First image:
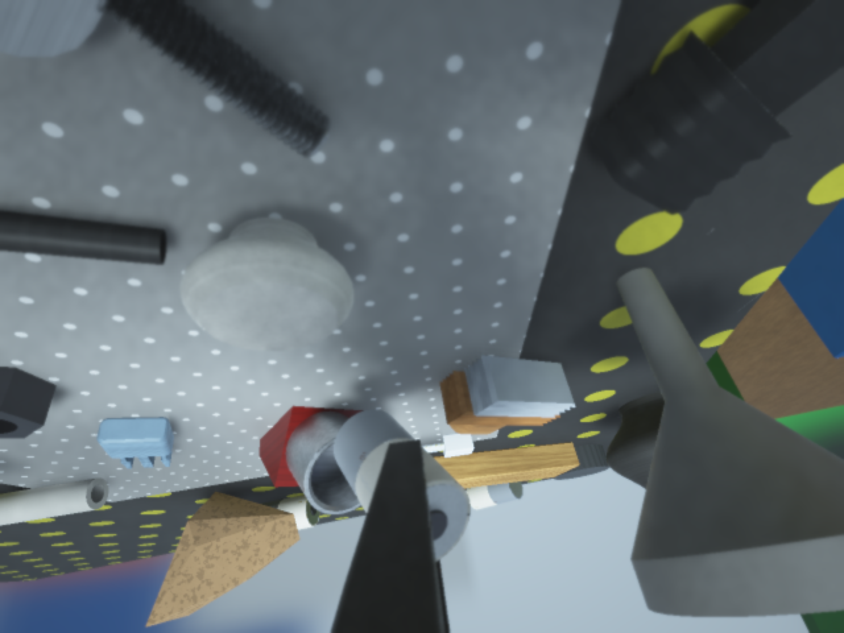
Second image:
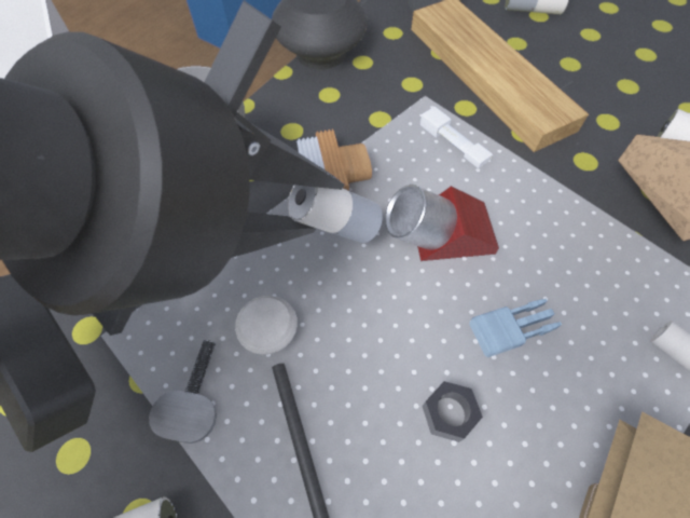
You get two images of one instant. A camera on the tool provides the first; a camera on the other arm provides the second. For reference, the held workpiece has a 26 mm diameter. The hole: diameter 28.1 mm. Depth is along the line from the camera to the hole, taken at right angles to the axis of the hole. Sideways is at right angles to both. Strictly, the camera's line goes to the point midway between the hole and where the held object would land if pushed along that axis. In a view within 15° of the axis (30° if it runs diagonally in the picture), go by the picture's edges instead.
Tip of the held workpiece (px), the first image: [367, 441]
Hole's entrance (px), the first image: [346, 474]
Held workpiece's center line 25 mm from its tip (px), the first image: [394, 476]
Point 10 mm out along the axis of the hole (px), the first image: [356, 485]
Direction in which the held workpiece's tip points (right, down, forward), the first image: [-0.46, -0.19, 0.87]
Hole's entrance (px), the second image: [403, 211]
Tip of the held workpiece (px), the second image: [367, 222]
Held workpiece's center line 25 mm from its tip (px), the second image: [336, 210]
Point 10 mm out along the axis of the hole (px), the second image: [391, 206]
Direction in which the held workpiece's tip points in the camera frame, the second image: [0.74, 0.21, 0.64]
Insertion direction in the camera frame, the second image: [0.79, 0.23, 0.57]
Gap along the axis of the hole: 13.6 mm
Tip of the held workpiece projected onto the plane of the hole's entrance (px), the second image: [383, 228]
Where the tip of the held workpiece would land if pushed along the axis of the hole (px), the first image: [353, 429]
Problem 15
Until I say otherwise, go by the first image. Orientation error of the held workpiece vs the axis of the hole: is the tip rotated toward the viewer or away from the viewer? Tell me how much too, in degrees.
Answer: 0°
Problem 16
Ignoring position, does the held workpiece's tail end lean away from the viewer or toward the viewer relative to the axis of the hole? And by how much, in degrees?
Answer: 0°
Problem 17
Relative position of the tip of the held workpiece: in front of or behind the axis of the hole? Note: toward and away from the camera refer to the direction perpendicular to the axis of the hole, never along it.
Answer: In front
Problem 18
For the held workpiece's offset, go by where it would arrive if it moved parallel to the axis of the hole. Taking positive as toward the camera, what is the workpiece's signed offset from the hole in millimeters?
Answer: +12.6 mm
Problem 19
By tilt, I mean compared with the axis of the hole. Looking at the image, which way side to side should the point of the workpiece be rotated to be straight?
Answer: Left
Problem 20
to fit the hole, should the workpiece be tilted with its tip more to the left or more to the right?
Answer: left
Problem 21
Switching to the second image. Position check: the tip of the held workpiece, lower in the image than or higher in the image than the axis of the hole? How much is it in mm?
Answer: Lower, 14.1 mm
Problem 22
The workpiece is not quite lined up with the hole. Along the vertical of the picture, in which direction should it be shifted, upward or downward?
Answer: Upward
